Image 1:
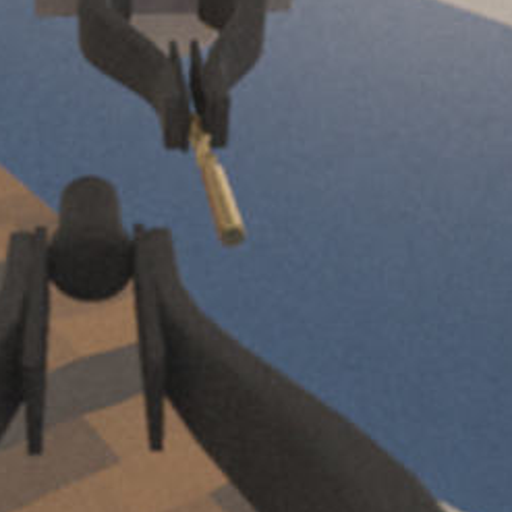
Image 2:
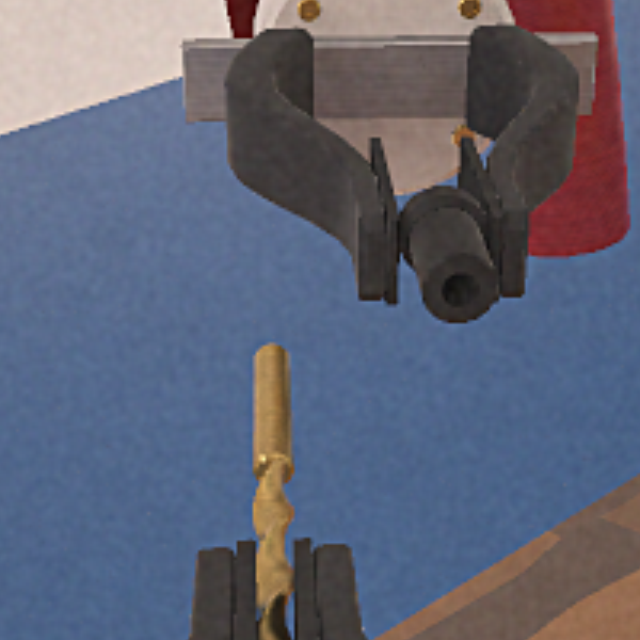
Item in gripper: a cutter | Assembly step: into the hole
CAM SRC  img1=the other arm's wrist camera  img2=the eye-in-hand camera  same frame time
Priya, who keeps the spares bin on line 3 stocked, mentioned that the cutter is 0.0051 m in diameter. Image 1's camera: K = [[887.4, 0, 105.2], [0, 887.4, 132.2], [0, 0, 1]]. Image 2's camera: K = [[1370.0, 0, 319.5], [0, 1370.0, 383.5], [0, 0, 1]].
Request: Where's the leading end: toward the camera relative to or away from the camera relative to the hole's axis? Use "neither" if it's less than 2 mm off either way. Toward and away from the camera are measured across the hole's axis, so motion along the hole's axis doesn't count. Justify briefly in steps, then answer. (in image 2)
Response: Image 2: leading end at (272, 358), hole at (460, 290)
Image 1: leading end at (232, 236), hole at (89, 201)
Let g be the gap along the axis, d the offset away from image 2's camera, and s the offset to the right in image 2
s ≈ -27.9 mm
In image 2 it looks 1.2 mm out along the axis: 0.45 g + 0.88 d + 0.14 s = 1.2
In image 1 it looks -7.3 mm out along the axis: 0.44 g - 0.89 d + 0.14 s = -7.3
Solving: g = 2.0 mm, d = 4.8 mm
Answer: away
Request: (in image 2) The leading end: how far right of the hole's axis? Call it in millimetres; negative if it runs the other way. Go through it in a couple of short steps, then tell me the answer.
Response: Leading end at (272, 358), hole at (460, 290)
Gap along the axis ≈ 2.0 mm
Pushed straight in, it lands at (272, 351)
Its miss has a component of 195.6 px left
Scale that way ≈ 7.02 px/mm
Offset = 195.6 / 7.02 = 27.9 mm
Answer: -27.9
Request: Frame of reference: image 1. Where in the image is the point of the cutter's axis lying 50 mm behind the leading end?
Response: (200, 139)
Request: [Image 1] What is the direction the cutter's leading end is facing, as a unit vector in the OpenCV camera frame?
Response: [0.02, 0.36, -0.93]
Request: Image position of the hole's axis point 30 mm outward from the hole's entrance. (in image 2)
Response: (492, 395)
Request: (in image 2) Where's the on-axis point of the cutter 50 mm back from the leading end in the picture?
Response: (275, 574)
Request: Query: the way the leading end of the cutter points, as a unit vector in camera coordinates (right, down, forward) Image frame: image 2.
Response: [-0.04, -0.50, 0.87]
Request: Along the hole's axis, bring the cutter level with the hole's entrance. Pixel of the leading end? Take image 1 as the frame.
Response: (234, 241)
